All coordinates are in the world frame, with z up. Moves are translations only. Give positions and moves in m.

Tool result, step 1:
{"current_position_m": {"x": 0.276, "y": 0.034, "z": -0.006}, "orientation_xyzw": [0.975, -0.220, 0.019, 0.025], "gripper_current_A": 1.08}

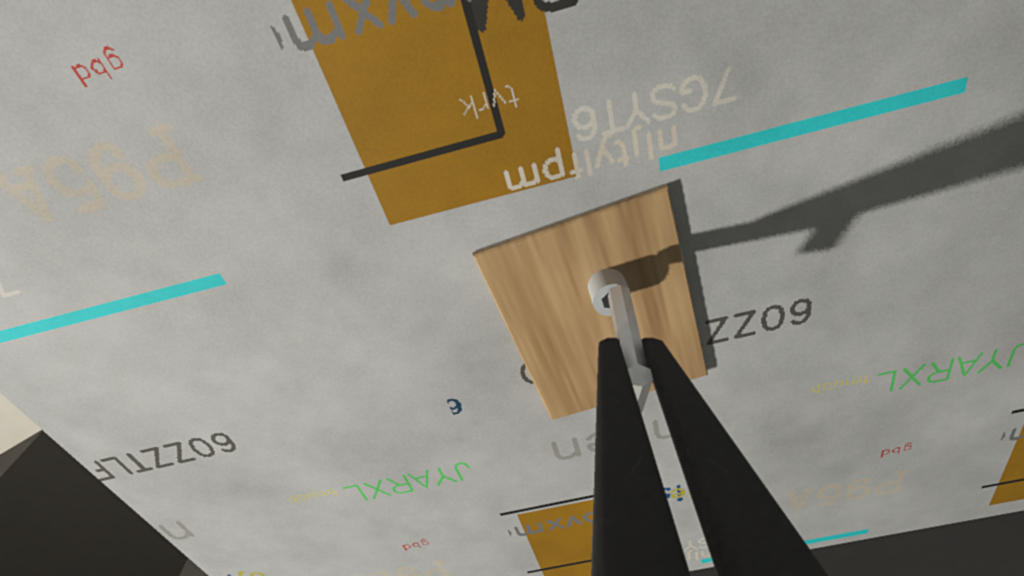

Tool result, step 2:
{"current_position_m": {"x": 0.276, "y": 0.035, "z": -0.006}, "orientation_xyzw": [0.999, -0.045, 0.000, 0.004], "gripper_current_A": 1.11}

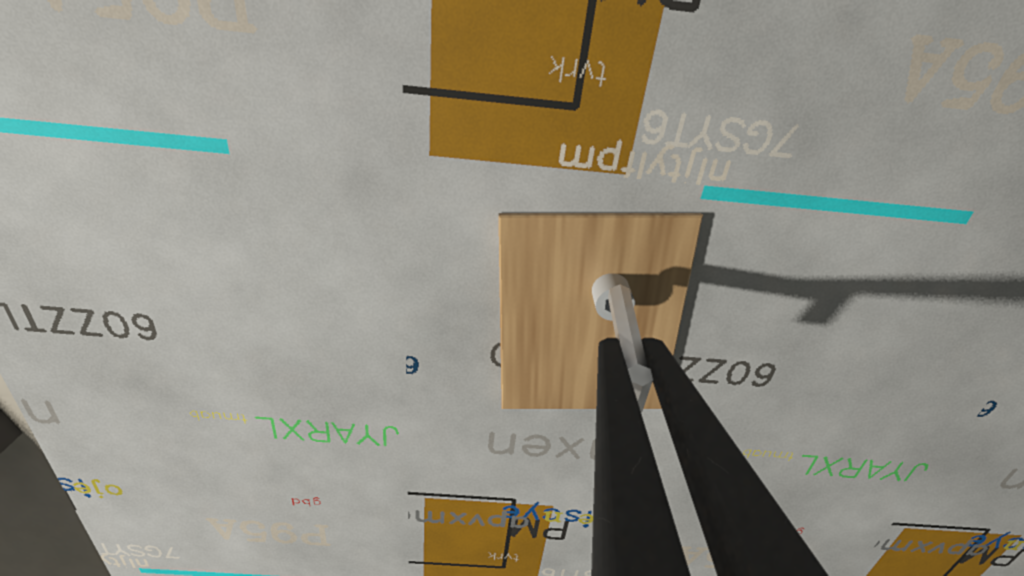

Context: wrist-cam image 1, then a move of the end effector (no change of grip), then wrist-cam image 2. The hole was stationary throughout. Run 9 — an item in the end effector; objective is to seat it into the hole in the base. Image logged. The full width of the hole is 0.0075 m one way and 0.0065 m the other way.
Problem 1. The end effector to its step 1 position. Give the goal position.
{"x": 0.276, "y": 0.034, "z": -0.006}
